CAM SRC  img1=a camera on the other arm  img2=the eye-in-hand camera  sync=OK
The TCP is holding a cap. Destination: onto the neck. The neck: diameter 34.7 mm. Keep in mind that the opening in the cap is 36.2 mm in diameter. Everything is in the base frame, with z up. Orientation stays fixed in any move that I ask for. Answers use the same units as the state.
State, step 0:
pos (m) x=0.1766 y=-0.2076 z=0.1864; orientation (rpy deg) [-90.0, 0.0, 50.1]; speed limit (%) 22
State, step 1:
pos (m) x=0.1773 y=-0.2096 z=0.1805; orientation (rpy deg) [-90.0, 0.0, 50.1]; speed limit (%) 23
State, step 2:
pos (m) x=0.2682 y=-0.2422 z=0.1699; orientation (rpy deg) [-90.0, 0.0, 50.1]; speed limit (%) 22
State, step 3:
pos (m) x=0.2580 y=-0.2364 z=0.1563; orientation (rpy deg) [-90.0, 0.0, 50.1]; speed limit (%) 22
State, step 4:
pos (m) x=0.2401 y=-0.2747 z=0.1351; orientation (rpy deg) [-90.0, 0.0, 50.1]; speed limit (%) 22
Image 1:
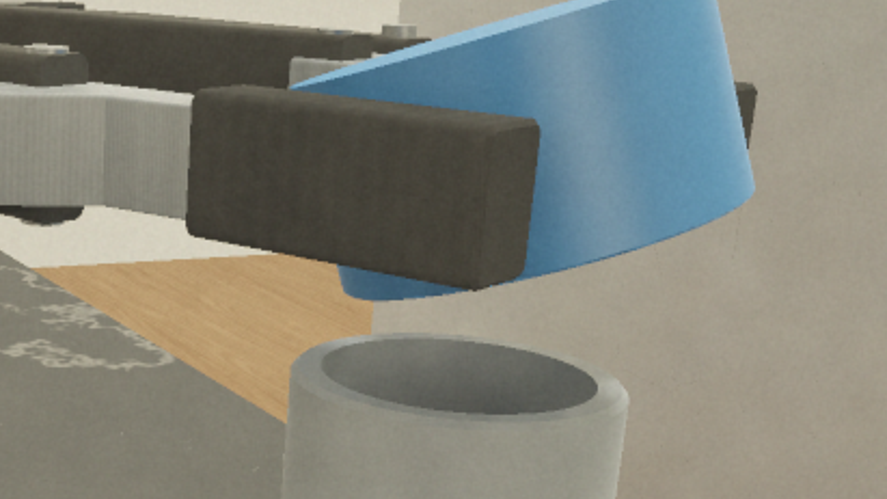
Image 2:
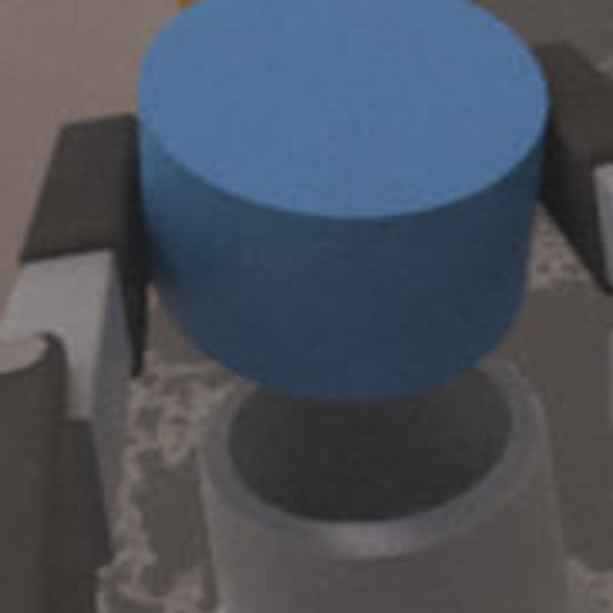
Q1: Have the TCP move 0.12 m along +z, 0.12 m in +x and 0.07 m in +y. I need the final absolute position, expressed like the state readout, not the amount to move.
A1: x=0.3601 y=-0.2047 z=0.2551
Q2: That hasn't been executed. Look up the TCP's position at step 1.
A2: x=0.1773 y=-0.2096 z=0.1805
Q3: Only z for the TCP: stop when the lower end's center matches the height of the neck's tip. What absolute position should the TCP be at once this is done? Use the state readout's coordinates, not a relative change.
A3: x=0.2401 y=-0.2747 z=0.1198
